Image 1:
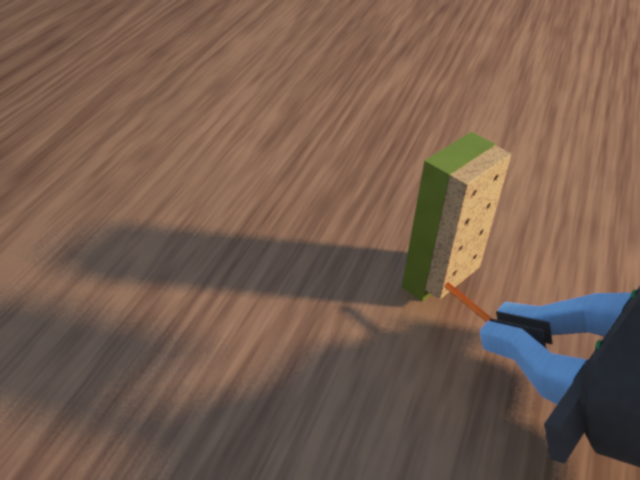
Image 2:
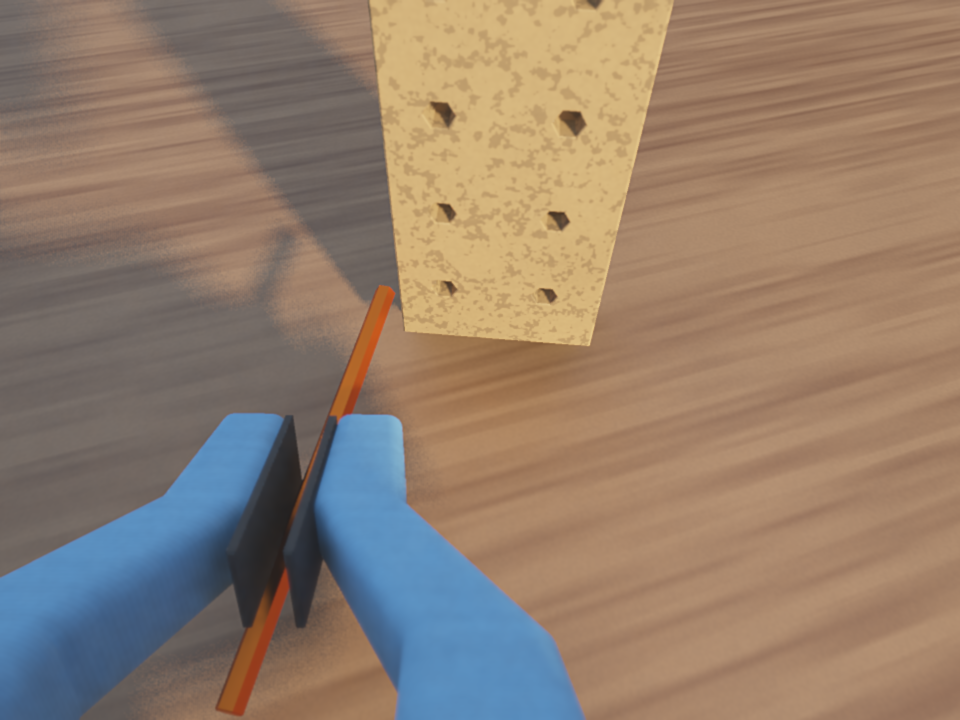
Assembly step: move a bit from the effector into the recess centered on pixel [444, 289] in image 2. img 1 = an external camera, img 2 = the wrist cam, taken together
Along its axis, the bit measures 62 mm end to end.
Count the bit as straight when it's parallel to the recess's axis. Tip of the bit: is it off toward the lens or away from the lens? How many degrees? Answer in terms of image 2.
Toward the lens, 3.1°
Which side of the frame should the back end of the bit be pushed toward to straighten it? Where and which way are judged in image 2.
Right
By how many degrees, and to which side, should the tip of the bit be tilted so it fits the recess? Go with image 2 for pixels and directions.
5.8° to the left
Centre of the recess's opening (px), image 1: [454, 273]
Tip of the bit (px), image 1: [446, 284]
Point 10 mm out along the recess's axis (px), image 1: [471, 285]
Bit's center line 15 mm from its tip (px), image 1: [470, 304]
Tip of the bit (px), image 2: [385, 290]
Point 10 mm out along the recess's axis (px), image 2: [436, 336]
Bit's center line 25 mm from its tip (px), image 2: [336, 423]
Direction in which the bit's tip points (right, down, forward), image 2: [0.19, -0.80, 0.57]
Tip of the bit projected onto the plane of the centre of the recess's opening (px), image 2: [388, 281]
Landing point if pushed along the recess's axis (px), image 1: [442, 282]
